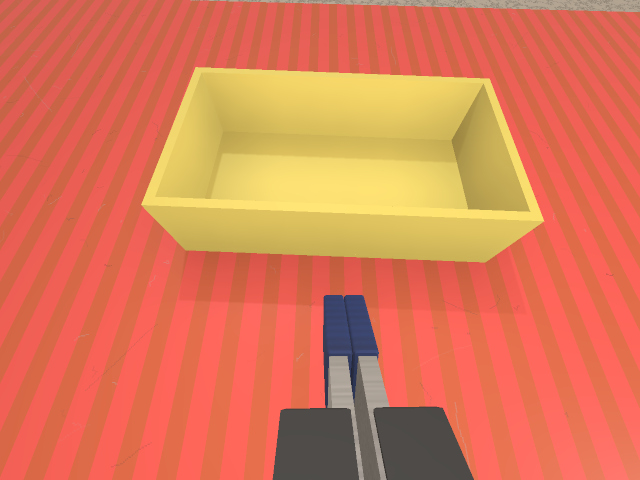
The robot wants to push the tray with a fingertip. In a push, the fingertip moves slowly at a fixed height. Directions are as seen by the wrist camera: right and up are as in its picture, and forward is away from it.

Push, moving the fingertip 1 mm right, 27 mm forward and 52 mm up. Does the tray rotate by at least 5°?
No

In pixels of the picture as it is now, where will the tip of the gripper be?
(339, 189)

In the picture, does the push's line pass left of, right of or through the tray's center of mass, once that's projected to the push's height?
Through it
